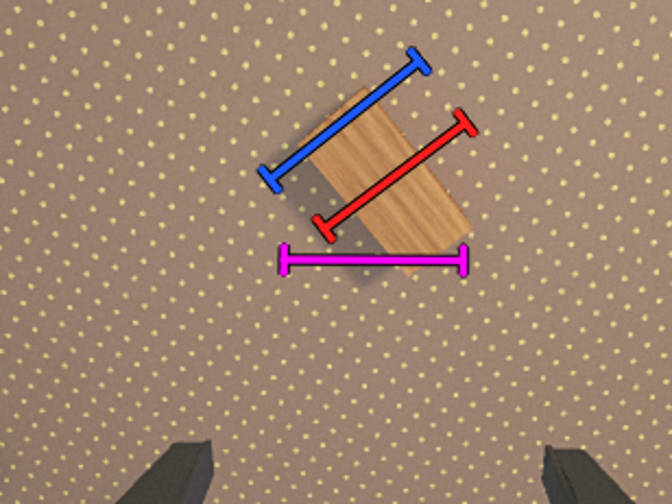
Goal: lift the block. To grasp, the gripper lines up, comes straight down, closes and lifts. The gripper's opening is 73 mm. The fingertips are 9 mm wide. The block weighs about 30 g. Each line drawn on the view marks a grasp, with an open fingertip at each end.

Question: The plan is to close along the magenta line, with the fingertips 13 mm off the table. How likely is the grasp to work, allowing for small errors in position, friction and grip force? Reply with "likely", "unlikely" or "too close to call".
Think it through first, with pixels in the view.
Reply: Open fingertips: (284, 259) and (463, 260)
Way in: clear.
The fingers overlap it by 11 mm from their tips.
They only catch its edge, so the first finger pushes it aside.
Answer: unlikely
